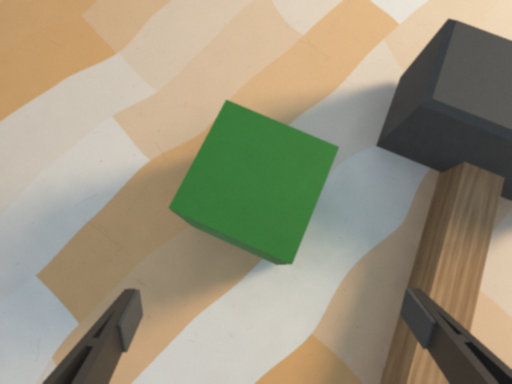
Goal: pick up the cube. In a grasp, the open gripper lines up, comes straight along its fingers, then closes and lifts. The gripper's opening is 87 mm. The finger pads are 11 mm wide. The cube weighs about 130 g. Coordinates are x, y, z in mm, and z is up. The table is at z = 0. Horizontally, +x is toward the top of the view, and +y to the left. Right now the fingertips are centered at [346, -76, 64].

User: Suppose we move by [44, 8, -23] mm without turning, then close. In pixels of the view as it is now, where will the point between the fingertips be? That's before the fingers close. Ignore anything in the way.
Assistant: [249, 189]

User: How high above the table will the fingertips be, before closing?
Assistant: 41 mm

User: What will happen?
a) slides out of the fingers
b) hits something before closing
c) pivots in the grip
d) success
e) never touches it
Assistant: d
